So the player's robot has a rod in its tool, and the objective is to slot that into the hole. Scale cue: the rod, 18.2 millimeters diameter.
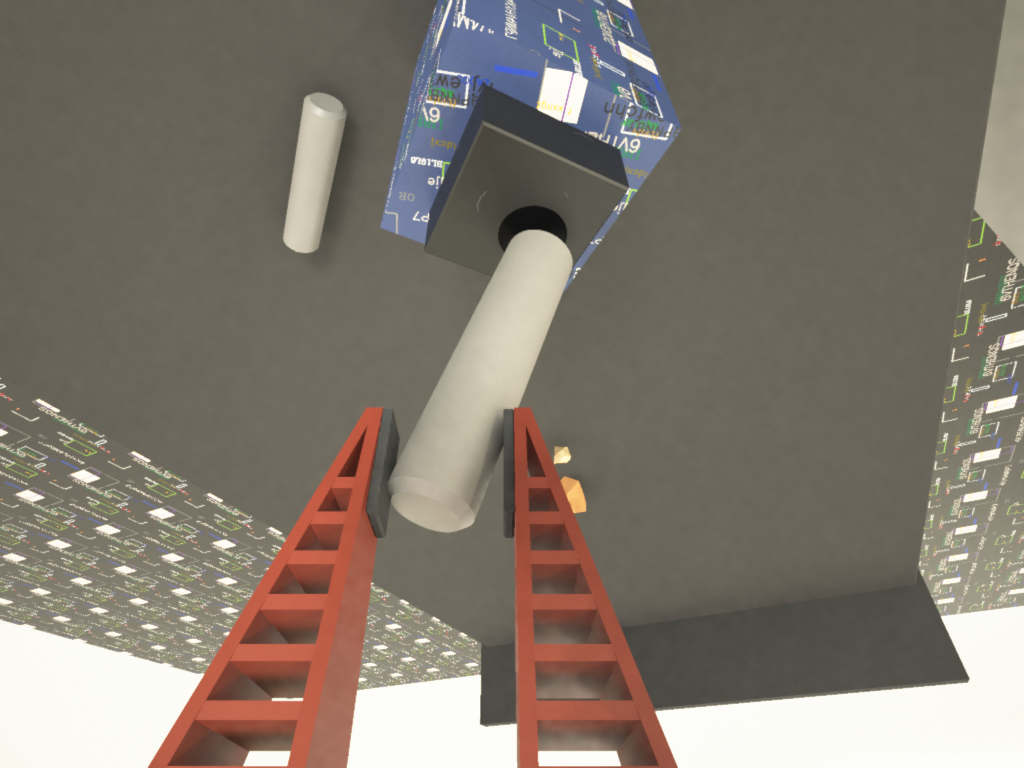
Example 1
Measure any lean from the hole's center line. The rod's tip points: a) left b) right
b

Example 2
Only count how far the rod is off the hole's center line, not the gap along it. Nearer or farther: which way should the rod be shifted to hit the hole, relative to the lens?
Nearer

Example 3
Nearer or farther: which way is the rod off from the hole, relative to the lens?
Farther

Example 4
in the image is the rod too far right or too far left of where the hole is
too far right

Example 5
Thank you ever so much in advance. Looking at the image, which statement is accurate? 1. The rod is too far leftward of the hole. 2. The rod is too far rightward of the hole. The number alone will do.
2
